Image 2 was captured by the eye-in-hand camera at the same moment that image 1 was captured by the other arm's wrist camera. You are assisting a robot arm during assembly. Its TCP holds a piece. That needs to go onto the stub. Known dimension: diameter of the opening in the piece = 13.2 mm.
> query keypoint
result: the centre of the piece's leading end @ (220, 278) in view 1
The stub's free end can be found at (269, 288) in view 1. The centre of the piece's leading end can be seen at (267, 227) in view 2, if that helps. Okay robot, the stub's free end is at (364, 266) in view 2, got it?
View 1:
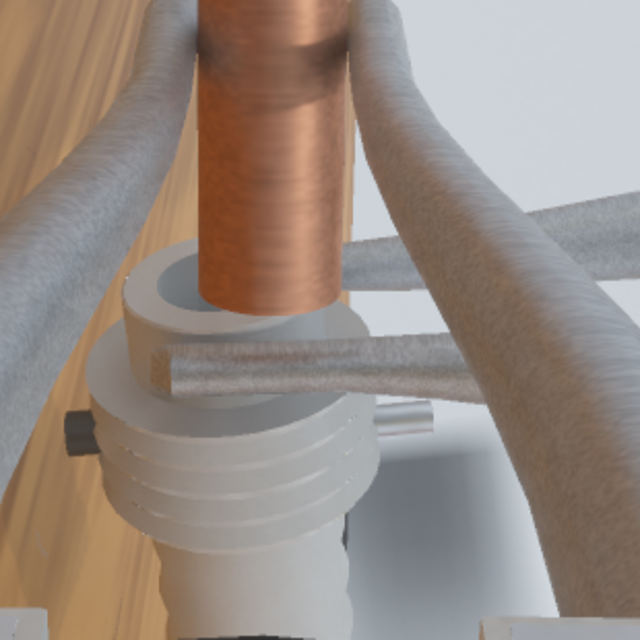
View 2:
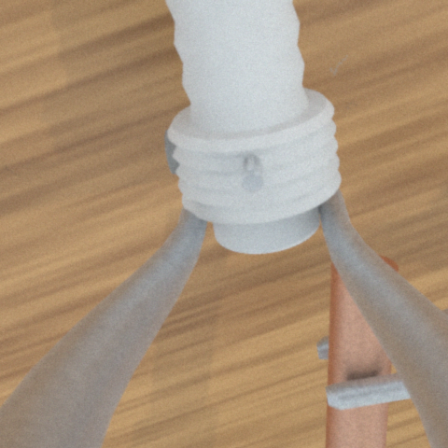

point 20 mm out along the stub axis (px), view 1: (267, 488)
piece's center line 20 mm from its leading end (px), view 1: (238, 441)
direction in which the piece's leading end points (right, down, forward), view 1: [-0.09, -0.92, -0.39]
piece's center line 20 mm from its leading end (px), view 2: (252, 130)
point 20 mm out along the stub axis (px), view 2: (369, 166)
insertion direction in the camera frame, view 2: [0.00, 0.93, 0.38]
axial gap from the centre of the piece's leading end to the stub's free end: 6.3 mm
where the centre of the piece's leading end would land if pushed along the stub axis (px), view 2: (267, 257)
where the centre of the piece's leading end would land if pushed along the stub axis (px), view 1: (220, 220)
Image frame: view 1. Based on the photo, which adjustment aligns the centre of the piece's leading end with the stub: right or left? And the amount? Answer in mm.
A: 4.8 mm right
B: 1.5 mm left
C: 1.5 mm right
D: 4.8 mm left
A
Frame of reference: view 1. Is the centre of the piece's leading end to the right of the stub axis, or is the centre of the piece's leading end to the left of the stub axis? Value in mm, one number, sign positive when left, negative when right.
4.8
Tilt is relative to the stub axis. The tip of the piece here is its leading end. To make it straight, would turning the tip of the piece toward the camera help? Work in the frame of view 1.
No
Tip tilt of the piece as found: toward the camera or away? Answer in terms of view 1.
As found, the tip is tilted 8° toward the camera.
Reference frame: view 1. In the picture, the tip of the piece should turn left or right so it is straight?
right
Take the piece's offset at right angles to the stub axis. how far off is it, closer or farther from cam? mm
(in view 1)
farther, 18.6 mm
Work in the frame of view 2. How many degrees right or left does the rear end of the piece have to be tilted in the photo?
7° right.
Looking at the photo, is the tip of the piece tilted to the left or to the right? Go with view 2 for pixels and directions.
To the right.
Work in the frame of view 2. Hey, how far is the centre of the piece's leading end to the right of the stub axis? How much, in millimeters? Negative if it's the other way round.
-19.0
